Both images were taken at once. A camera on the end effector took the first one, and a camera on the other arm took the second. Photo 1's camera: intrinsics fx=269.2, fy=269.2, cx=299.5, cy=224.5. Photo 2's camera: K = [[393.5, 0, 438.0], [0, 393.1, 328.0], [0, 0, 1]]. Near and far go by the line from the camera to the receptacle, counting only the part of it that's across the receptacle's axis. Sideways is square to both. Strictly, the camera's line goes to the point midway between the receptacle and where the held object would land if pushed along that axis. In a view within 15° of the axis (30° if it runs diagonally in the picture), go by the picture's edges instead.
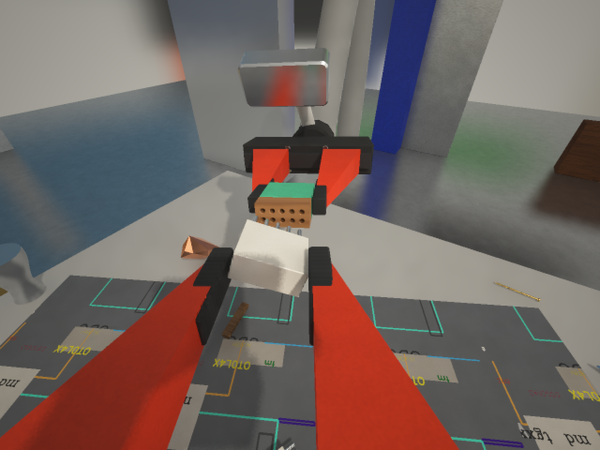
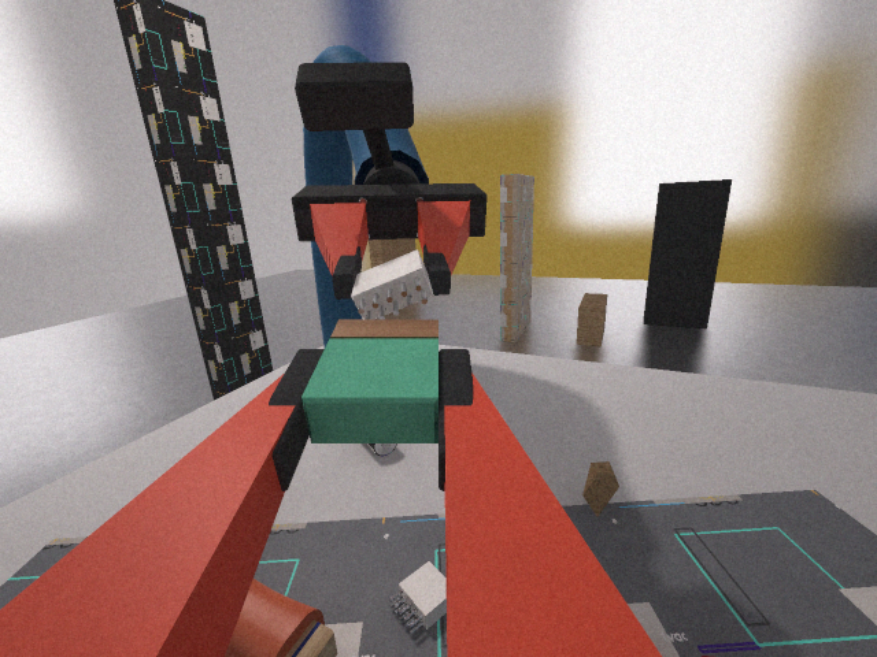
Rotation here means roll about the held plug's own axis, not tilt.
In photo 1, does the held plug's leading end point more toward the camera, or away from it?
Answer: Away

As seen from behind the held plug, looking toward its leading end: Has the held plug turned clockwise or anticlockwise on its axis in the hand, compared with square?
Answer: Clockwise

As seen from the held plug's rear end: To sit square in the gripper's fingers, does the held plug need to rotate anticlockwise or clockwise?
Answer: Anticlockwise

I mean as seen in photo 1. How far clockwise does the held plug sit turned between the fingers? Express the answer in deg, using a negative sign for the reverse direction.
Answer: 21

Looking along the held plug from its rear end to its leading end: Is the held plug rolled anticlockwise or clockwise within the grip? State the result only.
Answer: Clockwise
